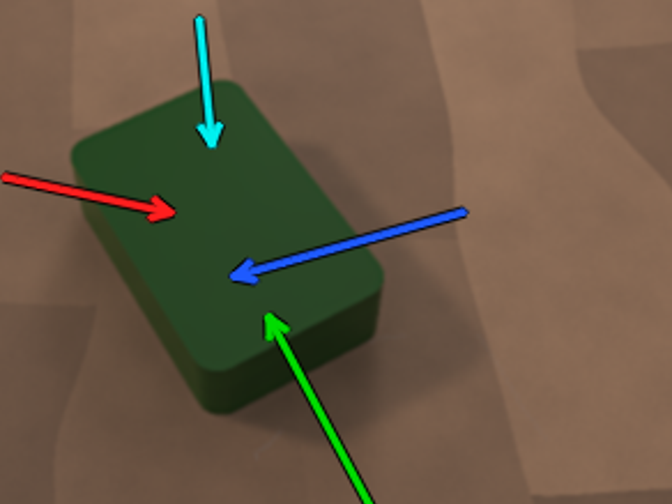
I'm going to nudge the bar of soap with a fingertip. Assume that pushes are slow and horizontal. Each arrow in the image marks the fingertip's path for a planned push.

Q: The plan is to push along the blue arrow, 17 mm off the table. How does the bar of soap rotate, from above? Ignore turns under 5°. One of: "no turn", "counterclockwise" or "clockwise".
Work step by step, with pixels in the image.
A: The push goes from (463, 212) to (234, 276).
In the image, it goes mostly left.
The center of mass is at (221, 237). Projected to the push's height, it's at (220, 227).
The push's line passes below the center of mass.
Pushing left, below the center of mass, turns it clockwise.
Answer: clockwise
